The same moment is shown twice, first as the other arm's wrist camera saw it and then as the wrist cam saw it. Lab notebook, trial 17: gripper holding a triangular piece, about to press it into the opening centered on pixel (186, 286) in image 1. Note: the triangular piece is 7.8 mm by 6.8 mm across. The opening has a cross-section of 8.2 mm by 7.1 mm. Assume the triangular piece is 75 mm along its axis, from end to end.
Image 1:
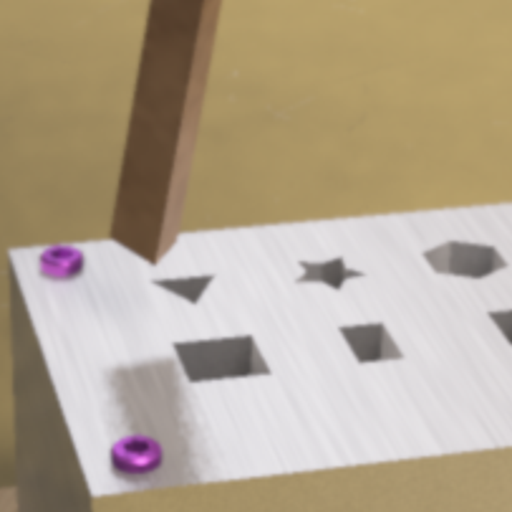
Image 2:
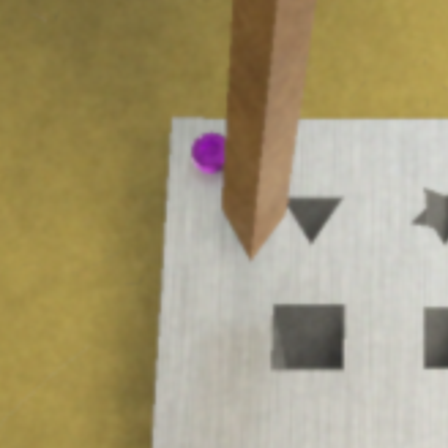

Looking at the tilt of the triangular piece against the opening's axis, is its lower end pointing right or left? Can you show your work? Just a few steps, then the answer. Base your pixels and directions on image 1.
Lower end at (146, 250)
20 mm back along its center line: (177, 81)
If it were straight, that would be at (146, 81)
The difference has a component of 30.9 px right
At about 9.37 px/mm, that's 30.9 / 9.37 = 3.3 mm
Its top leans asin(3.3 / 20) = 9° that way, so its lower end points left
=> Left

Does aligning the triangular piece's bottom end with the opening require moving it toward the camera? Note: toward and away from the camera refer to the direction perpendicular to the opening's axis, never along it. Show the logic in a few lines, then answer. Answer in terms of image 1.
Image 1: lower end at (146, 250), opening at (186, 286)
Image 2: lower end at (252, 229), opening at (312, 213)
Let g be the gap along the axis, d the offset away from image 1's camera, and s the offset to the right in image 1
s ≈ -4.5 mm
In image 1 it looks 3.9 mm out along the axis: 0.89 g + 0.46 d = 3.9
In image 2 it looks -1.1 mm out along the axis: 0.53 g + 0.79 d - 0.3 s = -1.1
Solving: g = 9.2 mm, d = -9.2 mm
=> No
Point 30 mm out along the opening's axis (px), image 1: (188, 43)
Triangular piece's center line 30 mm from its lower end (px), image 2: (268, 69)
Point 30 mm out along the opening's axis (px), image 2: (291, 58)
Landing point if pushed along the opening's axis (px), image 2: (260, 268)
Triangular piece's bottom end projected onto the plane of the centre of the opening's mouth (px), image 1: (147, 323)

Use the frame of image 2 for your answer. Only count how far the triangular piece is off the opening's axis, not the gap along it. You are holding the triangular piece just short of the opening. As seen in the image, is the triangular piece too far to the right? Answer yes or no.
No

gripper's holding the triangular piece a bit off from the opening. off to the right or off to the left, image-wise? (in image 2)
to the left
